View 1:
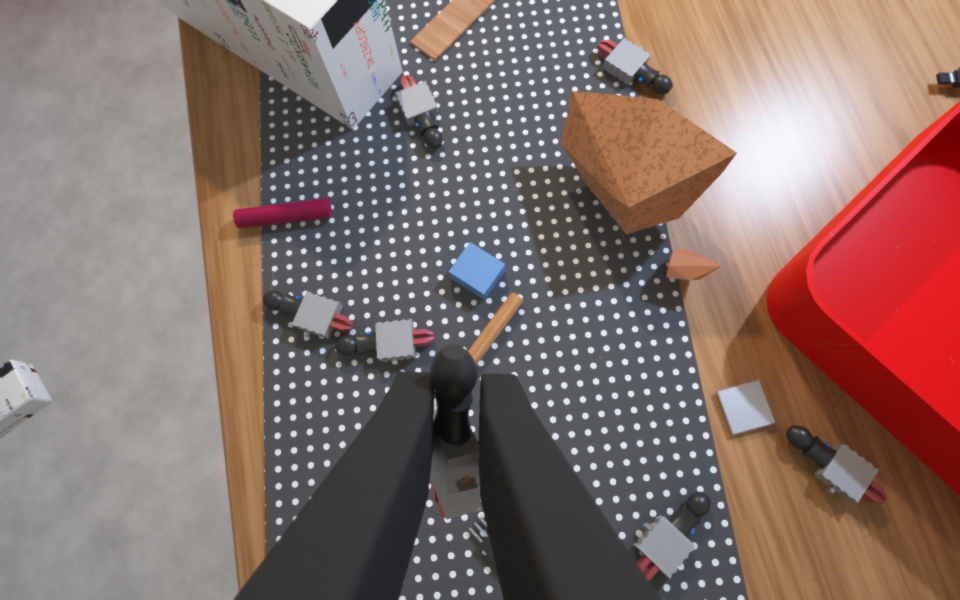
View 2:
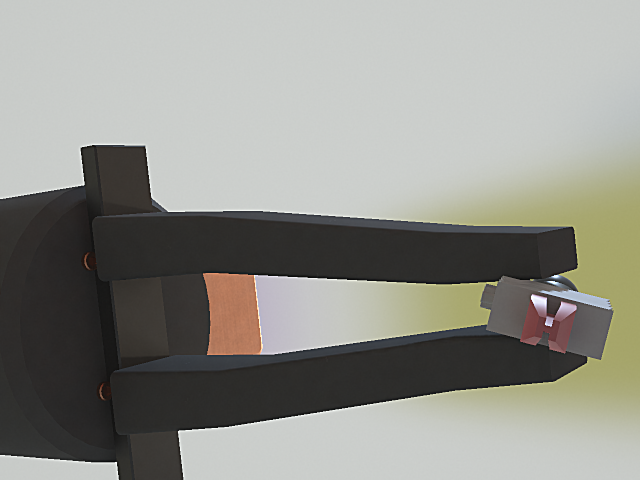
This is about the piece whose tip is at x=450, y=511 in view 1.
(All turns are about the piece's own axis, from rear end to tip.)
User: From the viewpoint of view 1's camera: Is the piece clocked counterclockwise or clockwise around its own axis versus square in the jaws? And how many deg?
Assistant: counterclockwise, 19°
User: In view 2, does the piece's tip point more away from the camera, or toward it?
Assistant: toward
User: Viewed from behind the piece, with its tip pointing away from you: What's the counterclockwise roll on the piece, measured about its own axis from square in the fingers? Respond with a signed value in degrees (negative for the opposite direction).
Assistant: 19
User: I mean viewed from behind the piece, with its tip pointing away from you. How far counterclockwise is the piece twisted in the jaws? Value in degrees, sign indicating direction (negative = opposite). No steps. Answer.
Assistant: 19
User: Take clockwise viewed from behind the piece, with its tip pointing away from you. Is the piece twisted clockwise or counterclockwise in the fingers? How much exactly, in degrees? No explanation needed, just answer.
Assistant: counterclockwise, 19°
